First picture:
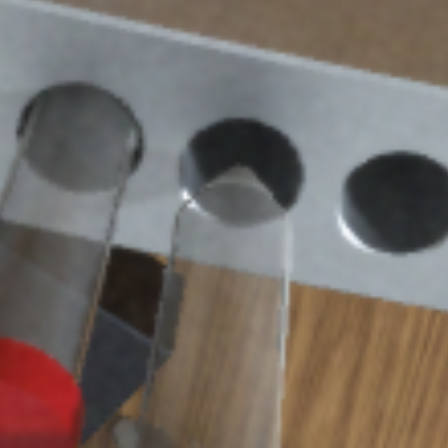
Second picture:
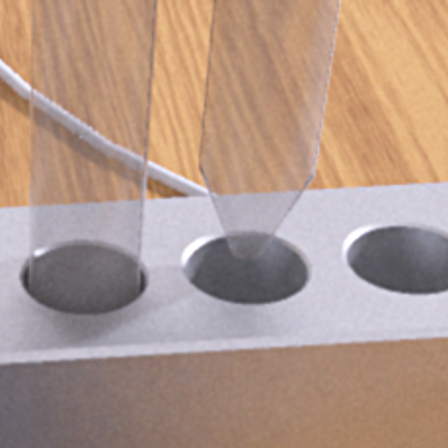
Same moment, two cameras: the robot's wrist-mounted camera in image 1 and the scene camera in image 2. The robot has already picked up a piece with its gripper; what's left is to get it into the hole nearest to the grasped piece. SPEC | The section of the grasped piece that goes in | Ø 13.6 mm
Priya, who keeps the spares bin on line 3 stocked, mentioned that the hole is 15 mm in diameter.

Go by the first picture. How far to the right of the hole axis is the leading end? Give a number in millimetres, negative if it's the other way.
-0.1
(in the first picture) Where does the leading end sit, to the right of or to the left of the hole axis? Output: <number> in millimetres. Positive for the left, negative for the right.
0.1
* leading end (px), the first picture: (239, 177)
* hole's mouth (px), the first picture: (240, 173)
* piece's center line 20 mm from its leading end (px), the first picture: (228, 271)
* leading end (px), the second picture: (246, 252)
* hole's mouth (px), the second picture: (246, 266)
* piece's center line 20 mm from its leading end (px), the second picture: (263, 107)
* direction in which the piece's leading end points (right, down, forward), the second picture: [0.03, 0.74, 0.67]
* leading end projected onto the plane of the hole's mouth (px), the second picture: (244, 264)
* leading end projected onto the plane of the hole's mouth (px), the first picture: (240, 170)
